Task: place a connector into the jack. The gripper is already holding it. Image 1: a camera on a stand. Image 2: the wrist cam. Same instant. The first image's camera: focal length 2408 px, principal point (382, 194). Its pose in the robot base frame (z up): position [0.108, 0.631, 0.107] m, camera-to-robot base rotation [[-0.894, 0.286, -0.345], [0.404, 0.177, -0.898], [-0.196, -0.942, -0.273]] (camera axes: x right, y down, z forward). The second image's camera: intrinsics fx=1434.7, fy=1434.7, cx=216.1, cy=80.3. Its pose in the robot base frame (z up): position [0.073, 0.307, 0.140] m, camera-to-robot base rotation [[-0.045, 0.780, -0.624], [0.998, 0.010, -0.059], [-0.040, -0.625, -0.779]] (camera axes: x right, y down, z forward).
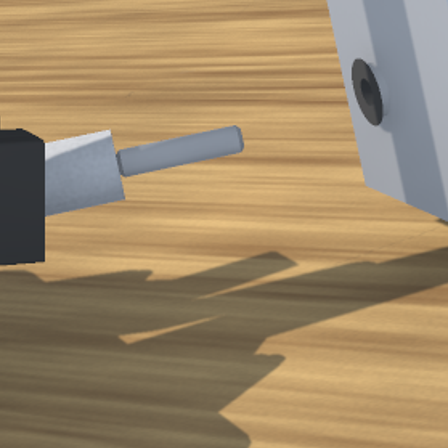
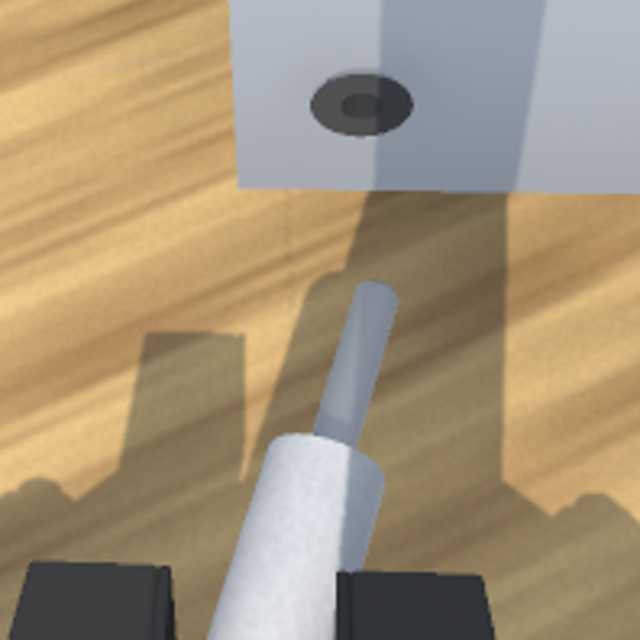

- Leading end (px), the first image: (242, 137)
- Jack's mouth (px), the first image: (367, 92)
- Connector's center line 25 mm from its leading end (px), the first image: (68, 174)
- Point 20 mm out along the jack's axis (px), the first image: (241, 130)
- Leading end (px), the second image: (379, 289)
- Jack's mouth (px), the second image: (361, 105)
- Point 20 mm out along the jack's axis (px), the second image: (365, 278)
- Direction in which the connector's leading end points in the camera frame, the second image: [0.31, -0.74, 0.60]
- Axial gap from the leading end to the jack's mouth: 20.6 mm
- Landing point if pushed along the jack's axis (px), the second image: (373, 110)
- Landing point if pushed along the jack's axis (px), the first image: (371, 98)
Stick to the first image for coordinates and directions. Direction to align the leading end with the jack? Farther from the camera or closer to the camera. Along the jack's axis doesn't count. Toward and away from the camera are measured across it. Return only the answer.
Farther
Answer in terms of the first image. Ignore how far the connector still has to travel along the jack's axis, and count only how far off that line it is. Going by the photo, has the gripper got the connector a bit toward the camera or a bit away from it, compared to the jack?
A bit toward the camera, 1.0 mm.
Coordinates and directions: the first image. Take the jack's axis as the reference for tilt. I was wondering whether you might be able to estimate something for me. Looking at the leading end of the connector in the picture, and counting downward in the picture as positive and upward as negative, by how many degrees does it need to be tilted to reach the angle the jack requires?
-5°
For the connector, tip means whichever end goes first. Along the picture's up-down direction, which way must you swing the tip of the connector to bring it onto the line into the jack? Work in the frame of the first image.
Upward
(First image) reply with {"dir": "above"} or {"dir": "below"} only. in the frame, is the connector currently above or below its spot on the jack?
{"dir": "below"}
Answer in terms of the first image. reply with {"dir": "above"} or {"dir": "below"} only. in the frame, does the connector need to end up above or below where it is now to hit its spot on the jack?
{"dir": "above"}
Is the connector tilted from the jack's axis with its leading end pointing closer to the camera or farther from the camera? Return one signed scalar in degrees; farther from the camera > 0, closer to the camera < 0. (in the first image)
-15
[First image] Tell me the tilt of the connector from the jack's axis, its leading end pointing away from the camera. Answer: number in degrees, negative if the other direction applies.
-15
